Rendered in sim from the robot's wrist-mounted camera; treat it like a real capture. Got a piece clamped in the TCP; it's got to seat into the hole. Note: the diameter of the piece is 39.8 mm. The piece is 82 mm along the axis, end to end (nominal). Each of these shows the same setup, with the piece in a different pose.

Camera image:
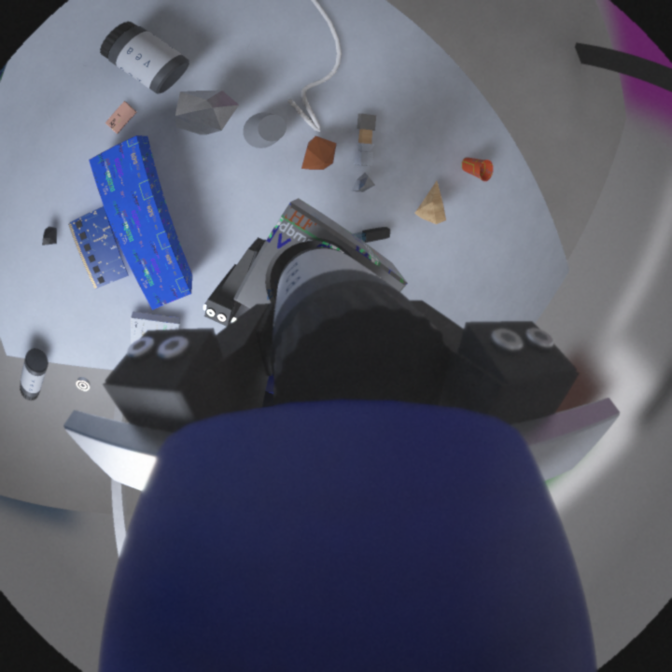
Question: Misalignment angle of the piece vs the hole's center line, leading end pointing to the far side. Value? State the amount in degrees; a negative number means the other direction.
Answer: 8
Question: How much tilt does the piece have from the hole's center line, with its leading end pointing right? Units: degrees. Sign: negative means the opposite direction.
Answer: -7
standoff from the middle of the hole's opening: 4 mm

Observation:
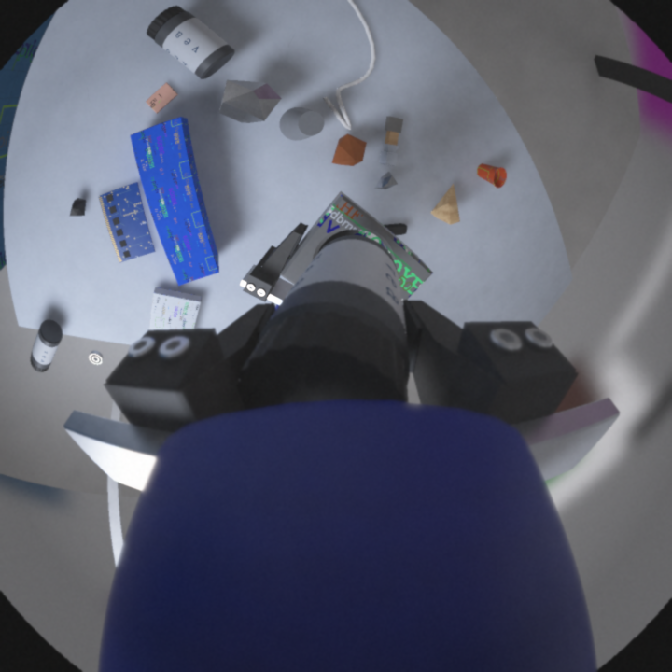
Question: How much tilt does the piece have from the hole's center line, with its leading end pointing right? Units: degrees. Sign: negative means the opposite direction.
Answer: 9
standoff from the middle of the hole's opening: 26 mm

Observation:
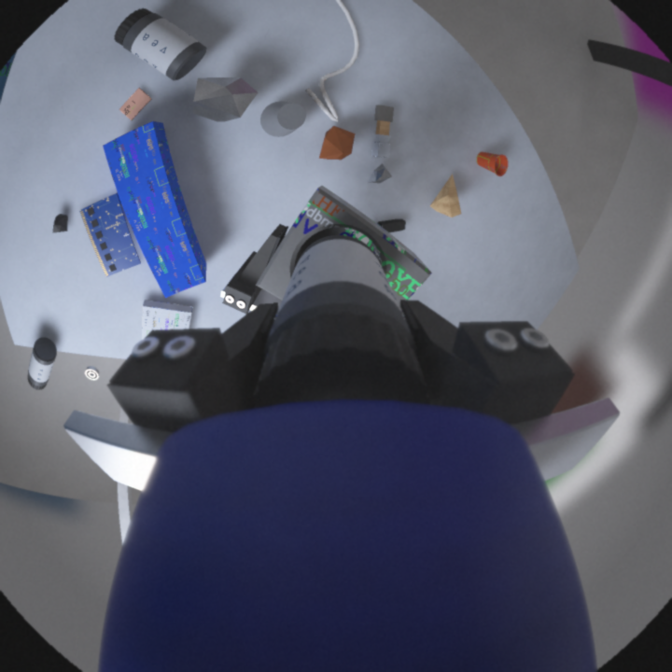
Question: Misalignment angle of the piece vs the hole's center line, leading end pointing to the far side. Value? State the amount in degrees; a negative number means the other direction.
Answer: 0
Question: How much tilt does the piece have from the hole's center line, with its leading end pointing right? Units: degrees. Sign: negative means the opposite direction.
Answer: 0
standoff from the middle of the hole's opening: 5 mm

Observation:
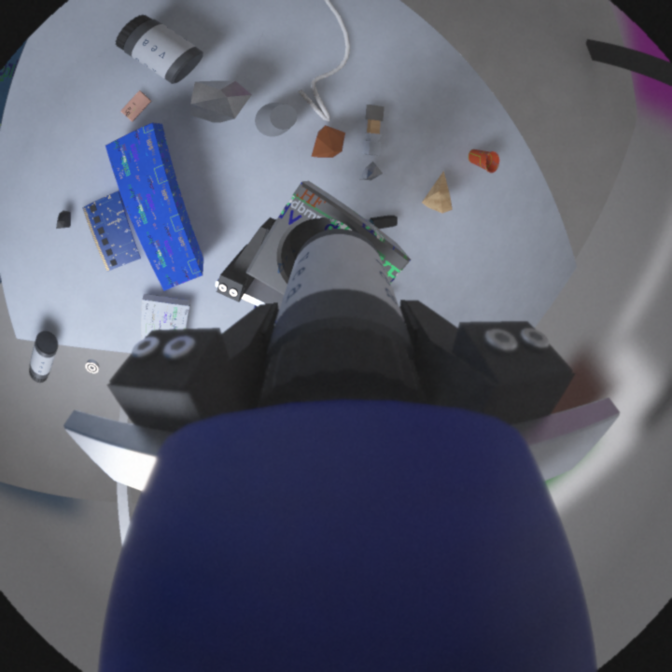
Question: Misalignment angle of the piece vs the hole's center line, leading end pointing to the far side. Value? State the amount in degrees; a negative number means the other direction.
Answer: -5
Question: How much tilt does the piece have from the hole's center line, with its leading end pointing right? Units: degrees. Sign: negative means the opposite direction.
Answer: 0
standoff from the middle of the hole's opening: 17 mm

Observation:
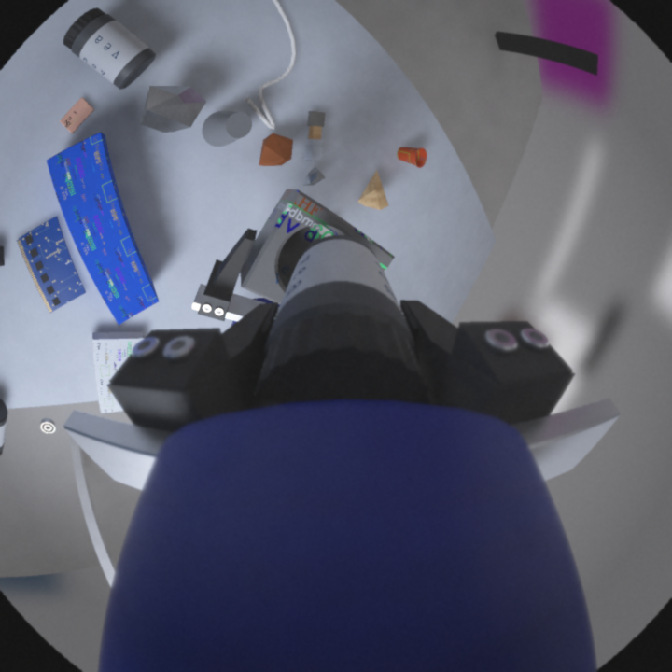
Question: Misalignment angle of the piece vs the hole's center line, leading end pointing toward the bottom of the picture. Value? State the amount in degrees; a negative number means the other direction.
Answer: -1
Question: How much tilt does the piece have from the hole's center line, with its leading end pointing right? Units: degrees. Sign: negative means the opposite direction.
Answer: 19
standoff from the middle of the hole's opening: 22 mm

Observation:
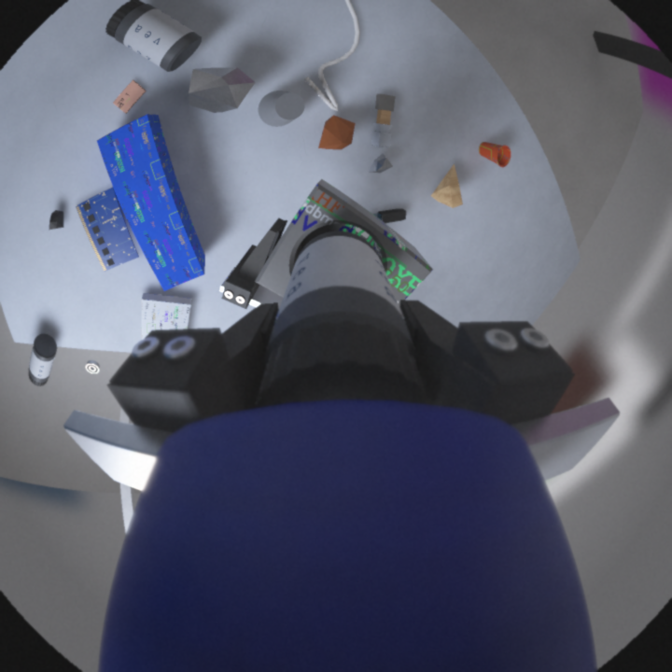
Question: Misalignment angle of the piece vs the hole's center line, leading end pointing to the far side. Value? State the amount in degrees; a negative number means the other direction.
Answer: 0
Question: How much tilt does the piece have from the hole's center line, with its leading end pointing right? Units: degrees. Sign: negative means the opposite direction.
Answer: 0
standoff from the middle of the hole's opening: 4 mm

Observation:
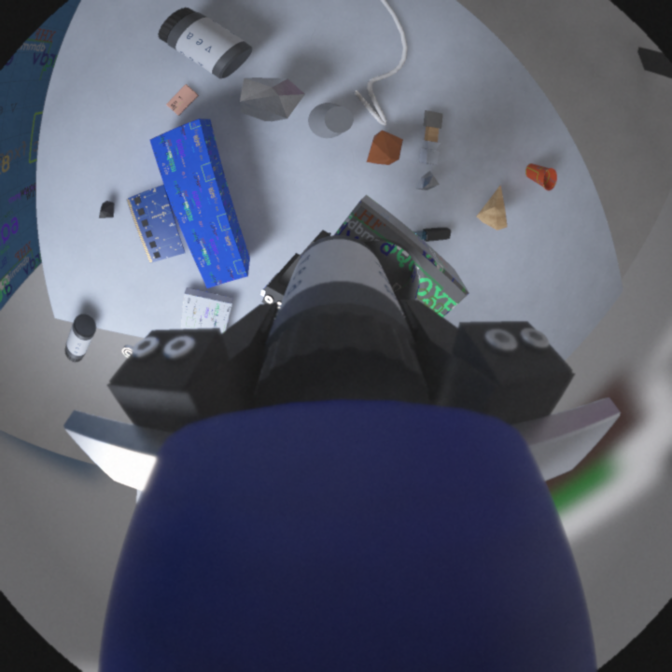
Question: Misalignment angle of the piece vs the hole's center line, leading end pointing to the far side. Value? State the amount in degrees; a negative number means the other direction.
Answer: 3
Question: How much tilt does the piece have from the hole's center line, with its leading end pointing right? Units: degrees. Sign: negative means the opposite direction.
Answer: -10
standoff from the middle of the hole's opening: 5 mm

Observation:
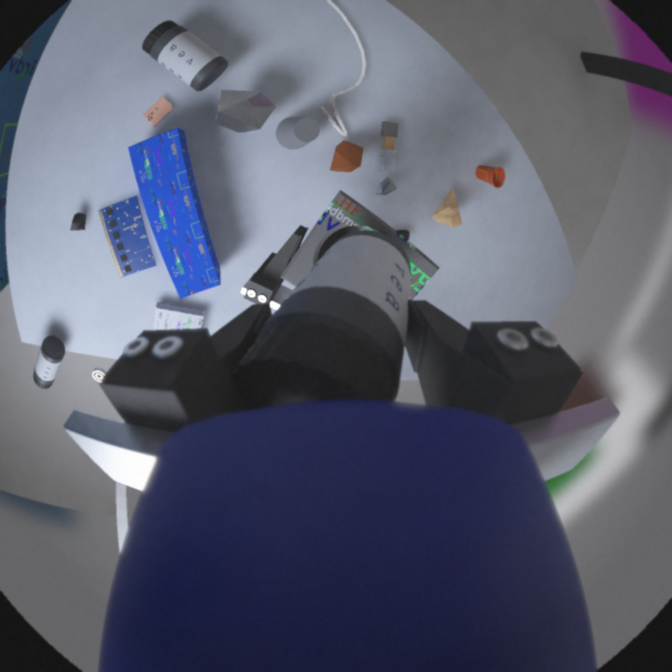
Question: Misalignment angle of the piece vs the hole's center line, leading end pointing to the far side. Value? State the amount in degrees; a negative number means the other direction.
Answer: -2
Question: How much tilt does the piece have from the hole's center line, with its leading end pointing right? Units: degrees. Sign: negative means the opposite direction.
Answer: 18
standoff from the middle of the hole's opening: 22 mm
